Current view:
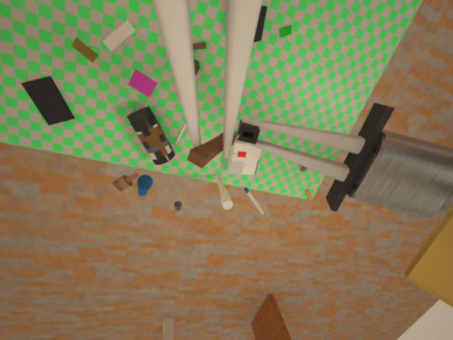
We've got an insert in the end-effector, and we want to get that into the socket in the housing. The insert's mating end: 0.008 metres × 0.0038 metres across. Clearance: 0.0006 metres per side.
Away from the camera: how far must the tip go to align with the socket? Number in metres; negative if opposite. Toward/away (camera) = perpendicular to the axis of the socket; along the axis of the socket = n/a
0.0037

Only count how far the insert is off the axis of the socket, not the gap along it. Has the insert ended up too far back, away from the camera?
No

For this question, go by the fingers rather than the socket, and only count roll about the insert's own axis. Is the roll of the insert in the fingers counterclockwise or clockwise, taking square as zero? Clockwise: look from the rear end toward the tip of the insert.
clockwise

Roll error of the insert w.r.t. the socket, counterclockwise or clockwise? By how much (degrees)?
10° clockwise

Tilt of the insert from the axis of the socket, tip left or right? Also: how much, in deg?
18° right

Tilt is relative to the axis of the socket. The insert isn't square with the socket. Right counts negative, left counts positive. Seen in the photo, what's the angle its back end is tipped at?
18°

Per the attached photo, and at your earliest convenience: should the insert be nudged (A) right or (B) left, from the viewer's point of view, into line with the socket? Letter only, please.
A

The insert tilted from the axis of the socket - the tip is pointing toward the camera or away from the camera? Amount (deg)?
5° away
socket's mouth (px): [248, 134]
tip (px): [235, 133]
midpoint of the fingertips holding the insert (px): [212, 153]
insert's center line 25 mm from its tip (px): [224, 140]
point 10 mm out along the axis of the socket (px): [248, 138]
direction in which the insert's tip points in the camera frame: [0.36, -0.36, 0.86]
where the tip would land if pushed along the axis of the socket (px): [235, 131]
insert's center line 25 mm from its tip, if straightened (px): [235, 142]
